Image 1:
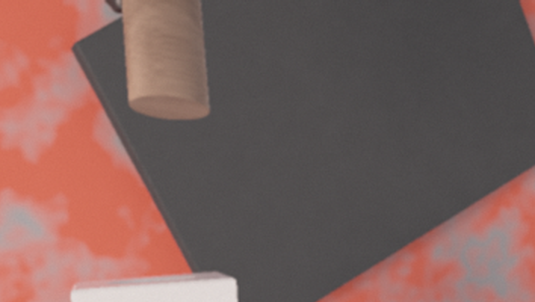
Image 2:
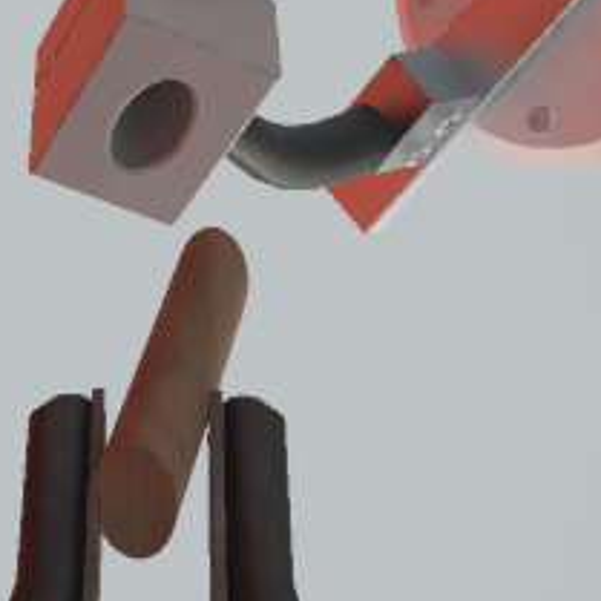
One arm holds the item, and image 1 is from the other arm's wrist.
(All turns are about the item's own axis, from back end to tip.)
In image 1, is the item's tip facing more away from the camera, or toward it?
toward
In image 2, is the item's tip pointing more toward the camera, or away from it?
away
